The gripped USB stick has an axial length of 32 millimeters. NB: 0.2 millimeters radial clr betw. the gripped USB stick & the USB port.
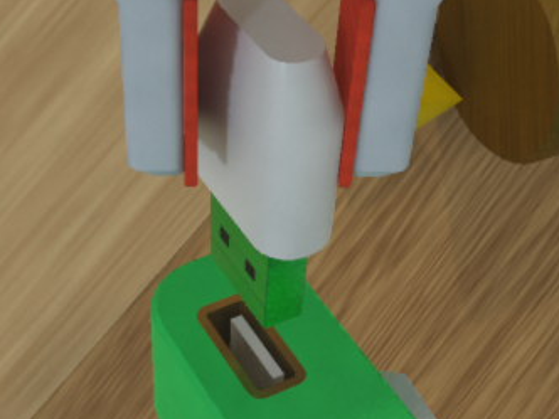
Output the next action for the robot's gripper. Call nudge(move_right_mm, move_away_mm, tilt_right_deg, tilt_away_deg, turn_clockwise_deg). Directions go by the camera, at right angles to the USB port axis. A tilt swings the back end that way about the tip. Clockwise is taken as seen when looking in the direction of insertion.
nudge(-0.1, -0.1, 0, 0, 0)
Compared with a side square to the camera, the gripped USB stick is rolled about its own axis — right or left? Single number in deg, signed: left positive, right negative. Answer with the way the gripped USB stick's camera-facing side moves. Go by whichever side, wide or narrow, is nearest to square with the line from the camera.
-32
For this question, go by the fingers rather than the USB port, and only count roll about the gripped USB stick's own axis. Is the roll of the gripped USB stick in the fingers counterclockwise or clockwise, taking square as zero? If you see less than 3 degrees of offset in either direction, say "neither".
counterclockwise
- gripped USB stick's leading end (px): [254, 284]
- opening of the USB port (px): [250, 344]
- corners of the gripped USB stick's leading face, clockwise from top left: [208, 254], [245, 241], [302, 315], [264, 330]
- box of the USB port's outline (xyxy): [204, 299, 297, 392]
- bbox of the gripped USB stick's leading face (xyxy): [208, 241, 302, 330]
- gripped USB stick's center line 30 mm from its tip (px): [268, 42]
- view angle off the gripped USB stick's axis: 43 degrees
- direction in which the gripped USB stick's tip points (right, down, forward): [-0.01, 0.68, 0.73]
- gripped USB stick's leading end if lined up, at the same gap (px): [253, 284]
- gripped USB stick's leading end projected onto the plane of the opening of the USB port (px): [251, 343]
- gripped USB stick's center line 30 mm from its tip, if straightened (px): [269, 42]
